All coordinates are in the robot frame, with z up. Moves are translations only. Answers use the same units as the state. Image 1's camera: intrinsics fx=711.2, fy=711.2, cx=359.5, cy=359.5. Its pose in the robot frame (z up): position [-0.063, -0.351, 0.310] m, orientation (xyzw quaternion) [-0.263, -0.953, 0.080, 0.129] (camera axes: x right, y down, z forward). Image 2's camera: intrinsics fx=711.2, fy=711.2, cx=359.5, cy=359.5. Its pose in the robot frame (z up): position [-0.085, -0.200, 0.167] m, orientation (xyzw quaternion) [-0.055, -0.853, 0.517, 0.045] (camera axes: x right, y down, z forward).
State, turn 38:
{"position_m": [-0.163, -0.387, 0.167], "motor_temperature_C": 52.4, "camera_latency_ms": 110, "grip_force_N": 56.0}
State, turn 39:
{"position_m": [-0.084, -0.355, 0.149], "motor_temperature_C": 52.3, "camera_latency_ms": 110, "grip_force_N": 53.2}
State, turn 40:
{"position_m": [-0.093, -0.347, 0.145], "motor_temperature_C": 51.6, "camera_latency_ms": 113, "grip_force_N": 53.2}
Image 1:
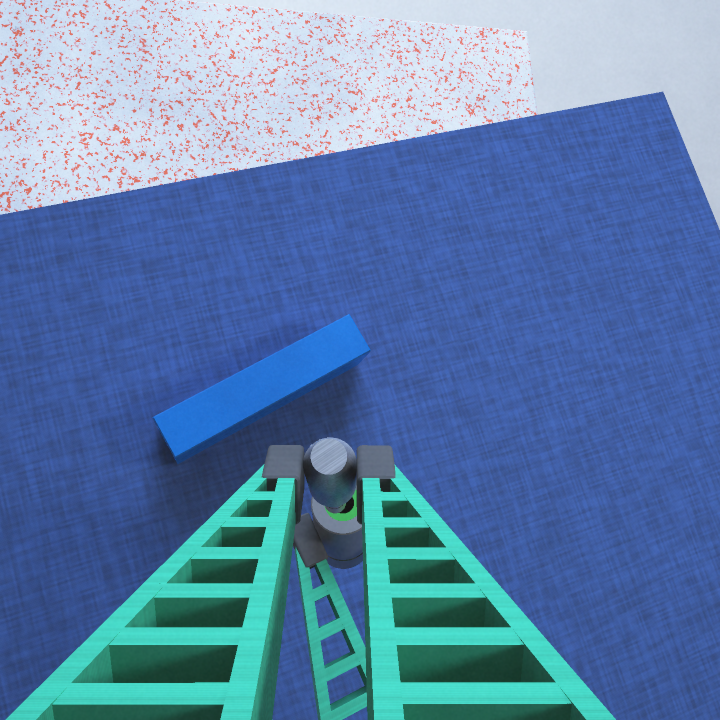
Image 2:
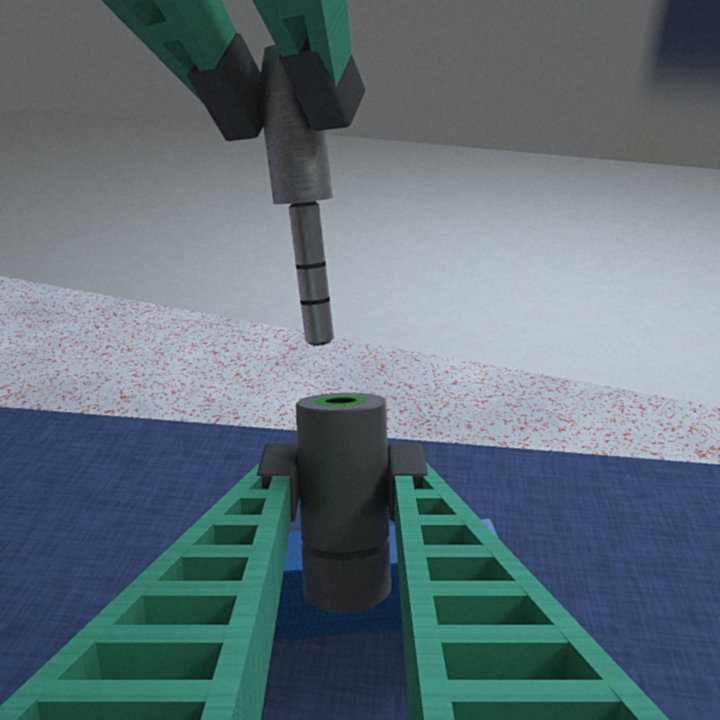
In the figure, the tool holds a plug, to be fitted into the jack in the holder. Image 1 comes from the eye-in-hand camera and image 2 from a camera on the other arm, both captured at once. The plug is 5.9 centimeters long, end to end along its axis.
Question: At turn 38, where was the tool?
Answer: [-0.163, -0.387, 0.167]
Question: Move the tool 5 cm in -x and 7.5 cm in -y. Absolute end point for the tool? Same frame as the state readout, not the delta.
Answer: [-0.143, -0.422, 0.145]
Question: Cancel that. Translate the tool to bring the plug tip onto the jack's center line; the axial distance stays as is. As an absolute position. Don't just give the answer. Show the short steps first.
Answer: Now at [-0.093, -0.347, 0.145]
Move by [-0.004, -0.002, -0.001]
x: -0.093 - 0.004 = -0.097
y: -0.347 - 0.002 = -0.349
z: 0.145 - 0.001 = 0.144
Answer: [-0.097, -0.349, 0.144]
